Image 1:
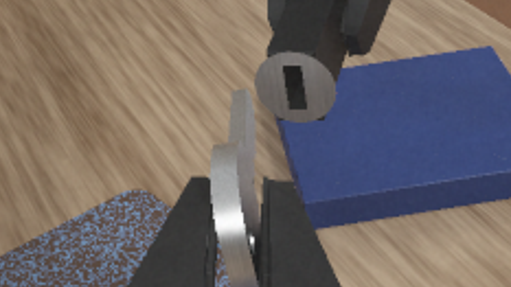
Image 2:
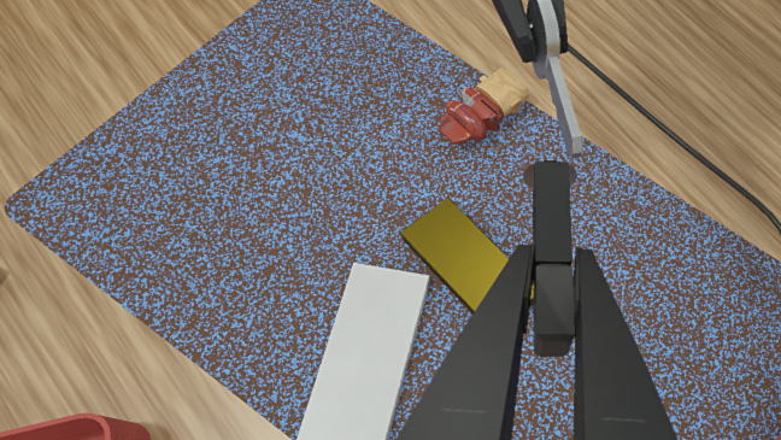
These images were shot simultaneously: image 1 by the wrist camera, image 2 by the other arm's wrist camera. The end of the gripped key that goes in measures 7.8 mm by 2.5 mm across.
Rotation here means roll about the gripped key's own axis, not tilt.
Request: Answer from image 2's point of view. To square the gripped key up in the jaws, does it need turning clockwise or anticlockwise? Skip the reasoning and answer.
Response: anticlockwise
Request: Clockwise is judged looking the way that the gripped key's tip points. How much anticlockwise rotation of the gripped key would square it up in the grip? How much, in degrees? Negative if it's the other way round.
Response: -14
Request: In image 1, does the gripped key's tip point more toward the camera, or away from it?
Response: away
